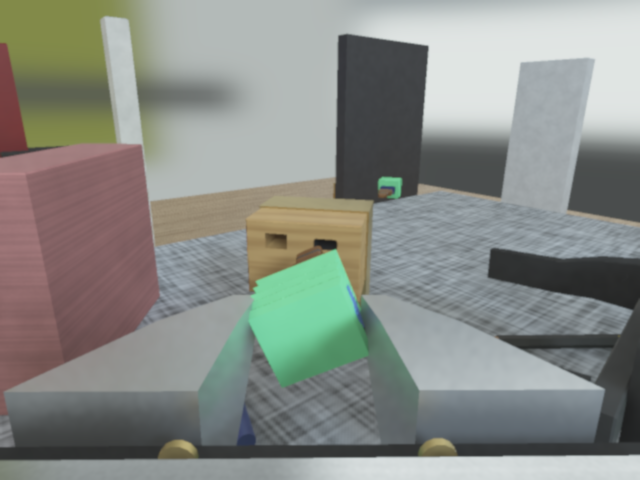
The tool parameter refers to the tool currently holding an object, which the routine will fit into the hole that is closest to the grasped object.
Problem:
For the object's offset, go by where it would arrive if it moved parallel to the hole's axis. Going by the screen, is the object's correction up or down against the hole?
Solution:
The correction is down on the screen.
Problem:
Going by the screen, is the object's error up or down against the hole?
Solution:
The error is up on the screen.
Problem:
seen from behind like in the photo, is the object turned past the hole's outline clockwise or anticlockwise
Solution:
anticlockwise
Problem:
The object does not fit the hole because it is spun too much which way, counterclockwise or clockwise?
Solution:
counterclockwise
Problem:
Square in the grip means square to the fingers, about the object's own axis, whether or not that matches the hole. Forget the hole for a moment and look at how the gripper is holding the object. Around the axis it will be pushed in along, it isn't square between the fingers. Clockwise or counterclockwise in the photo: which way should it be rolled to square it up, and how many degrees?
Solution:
clockwise, 23 degrees
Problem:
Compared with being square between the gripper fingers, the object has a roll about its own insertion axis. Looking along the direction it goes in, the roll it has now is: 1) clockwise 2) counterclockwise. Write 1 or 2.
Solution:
2
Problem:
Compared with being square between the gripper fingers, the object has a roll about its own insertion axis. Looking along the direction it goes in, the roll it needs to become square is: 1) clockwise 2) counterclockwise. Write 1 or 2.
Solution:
1
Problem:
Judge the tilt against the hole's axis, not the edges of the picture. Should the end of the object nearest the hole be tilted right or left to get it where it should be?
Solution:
right
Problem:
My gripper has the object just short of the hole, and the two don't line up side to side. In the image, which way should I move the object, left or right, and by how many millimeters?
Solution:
Right, 3.7 mm
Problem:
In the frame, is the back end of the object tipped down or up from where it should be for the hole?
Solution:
up
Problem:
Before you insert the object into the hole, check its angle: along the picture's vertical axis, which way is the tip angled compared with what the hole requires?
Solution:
Down
